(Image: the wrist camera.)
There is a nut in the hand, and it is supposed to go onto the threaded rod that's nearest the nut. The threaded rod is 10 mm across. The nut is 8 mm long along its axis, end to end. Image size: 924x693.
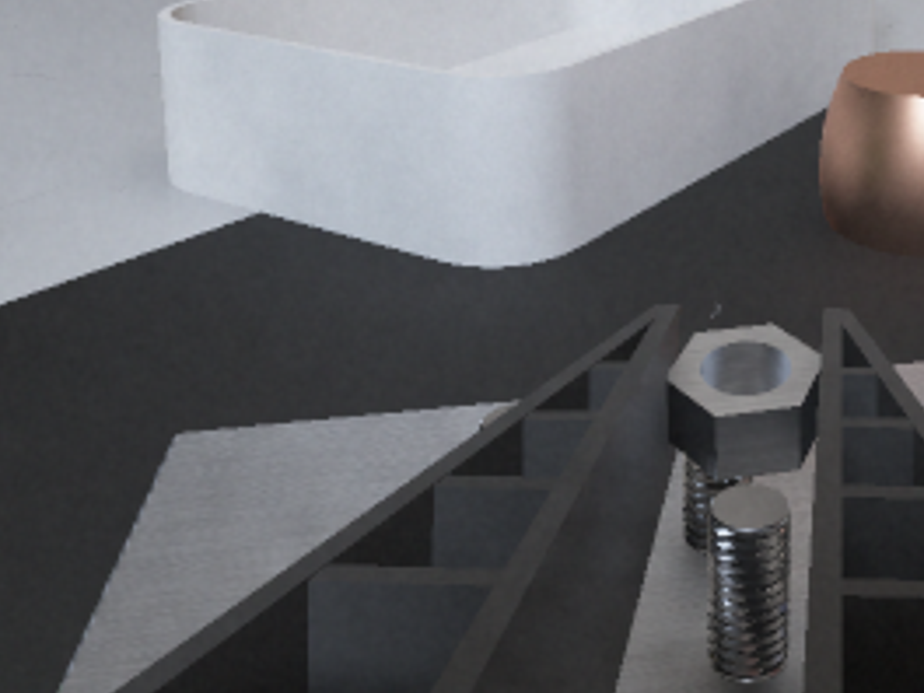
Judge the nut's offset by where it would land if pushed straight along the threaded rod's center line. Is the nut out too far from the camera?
No

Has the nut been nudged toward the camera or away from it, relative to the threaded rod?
Toward it

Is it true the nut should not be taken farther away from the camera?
No

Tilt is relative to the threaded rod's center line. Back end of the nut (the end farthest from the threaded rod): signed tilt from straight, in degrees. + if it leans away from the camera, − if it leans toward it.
-7°

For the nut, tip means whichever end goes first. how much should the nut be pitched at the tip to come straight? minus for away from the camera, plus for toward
+7°

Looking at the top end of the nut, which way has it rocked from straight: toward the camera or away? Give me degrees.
Toward the camera, 7°
